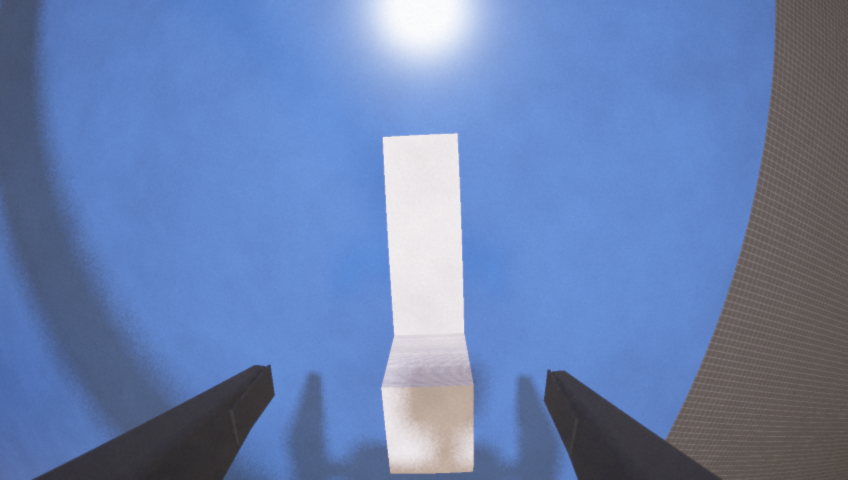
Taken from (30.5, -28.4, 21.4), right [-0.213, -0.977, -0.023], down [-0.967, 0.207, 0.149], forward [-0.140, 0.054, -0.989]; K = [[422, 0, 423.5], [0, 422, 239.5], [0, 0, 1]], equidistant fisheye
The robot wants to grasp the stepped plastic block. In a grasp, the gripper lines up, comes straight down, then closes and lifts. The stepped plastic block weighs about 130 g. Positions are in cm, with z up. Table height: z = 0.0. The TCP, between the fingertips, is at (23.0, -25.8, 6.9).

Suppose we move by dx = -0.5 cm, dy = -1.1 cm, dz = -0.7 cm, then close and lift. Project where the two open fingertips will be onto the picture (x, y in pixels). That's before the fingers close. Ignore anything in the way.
(305, 379) and (566, 380)

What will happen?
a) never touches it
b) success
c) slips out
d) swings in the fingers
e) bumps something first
b

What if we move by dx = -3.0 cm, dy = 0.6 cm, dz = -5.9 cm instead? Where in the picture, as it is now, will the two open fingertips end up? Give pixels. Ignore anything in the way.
(317, 380) and (515, 383)

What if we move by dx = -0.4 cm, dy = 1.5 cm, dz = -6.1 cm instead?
(290, 339) and (491, 344)

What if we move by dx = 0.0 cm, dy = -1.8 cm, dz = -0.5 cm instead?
(316, 369) and (584, 369)

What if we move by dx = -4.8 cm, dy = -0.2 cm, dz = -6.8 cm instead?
(342, 399) and (529, 400)

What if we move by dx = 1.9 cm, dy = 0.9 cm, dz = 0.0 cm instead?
(238, 340) and (515, 348)

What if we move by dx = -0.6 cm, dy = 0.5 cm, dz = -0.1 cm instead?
(267, 393) and (533, 400)

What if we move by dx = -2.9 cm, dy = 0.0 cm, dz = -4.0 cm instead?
(318, 393) and (532, 396)
